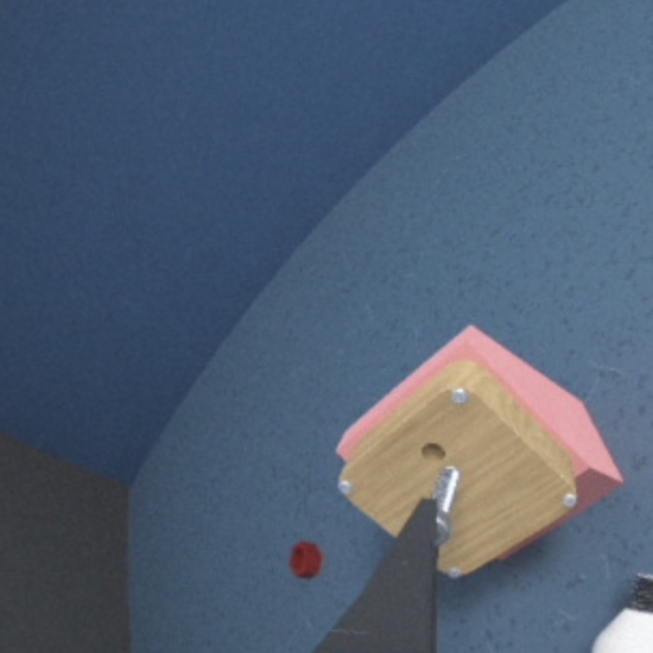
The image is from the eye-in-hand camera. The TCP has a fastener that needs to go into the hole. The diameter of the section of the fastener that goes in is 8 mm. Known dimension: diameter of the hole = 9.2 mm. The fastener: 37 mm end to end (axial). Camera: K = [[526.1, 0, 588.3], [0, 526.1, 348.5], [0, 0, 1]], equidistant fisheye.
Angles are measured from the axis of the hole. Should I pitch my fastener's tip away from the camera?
No.
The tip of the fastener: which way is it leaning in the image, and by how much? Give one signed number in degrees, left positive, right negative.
-5°
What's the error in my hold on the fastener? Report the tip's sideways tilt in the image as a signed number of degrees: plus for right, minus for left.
5°
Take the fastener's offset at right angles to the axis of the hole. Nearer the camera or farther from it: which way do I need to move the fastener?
Nearer the camera.
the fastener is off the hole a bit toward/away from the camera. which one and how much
away, 4.4 mm
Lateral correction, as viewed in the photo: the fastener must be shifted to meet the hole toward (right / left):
Left
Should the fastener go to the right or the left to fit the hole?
It should go to the left.
